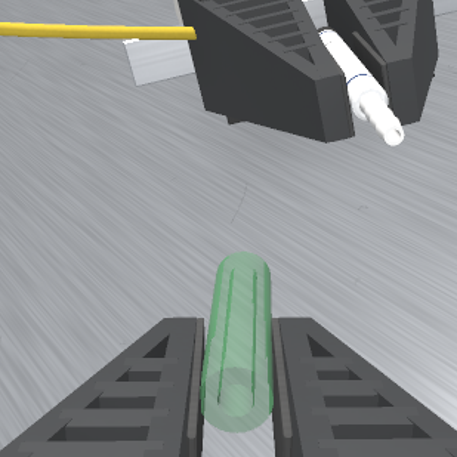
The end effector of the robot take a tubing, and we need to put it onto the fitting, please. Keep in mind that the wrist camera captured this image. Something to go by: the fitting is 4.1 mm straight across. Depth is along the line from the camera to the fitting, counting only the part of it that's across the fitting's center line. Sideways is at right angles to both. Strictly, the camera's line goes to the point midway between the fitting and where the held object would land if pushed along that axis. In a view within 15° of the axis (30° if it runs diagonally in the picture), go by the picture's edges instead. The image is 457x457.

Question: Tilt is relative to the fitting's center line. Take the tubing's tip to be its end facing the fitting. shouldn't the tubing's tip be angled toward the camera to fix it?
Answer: yes

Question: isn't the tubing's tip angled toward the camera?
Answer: no

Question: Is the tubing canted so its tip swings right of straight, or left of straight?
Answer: Right

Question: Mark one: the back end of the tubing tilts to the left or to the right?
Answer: left

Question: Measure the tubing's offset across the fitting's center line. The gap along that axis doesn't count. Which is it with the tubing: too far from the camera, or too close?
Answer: Too far from the camera, 13.7 mm.

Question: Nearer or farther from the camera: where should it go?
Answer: nearer

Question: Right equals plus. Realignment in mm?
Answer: 30.9 mm
